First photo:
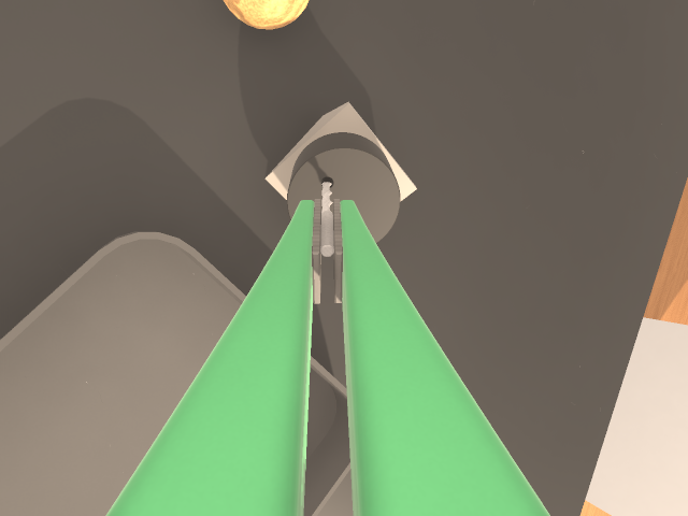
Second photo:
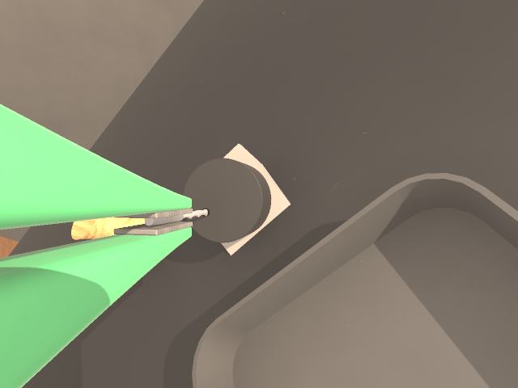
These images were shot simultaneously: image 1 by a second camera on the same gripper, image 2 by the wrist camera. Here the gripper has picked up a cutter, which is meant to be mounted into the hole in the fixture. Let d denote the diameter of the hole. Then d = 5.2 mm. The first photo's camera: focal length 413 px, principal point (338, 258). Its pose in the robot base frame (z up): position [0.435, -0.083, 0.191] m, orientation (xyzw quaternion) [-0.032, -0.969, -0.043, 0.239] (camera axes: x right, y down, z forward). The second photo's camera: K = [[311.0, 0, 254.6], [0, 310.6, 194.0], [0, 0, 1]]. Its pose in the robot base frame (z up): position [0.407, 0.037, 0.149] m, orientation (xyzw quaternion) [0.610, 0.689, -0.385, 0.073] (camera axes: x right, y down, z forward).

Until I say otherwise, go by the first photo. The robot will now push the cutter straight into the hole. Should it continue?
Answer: Yes. It's lined up and straight, so push it straight in.
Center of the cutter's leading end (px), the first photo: (327, 184)
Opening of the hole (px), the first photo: (327, 182)
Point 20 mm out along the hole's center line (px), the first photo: (327, 201)
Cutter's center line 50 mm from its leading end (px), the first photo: (327, 239)
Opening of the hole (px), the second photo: (205, 212)
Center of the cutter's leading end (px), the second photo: (206, 212)
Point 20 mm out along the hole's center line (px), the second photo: (190, 214)
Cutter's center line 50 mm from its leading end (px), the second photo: (159, 219)
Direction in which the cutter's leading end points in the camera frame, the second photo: [0.24, 0.00, 0.97]
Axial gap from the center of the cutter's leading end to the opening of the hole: 0 mm
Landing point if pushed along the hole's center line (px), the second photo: (206, 212)
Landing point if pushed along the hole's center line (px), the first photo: (327, 183)
